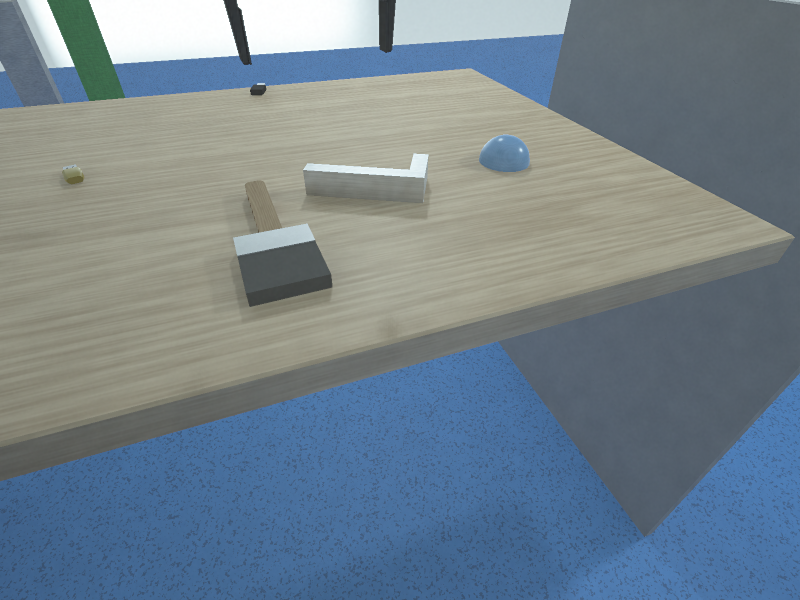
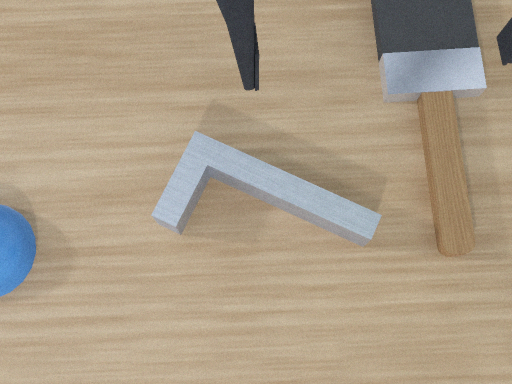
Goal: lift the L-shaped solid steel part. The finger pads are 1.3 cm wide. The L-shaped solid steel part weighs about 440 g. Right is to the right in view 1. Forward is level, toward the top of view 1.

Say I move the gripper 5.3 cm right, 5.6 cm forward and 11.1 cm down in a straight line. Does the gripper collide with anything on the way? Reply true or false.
true
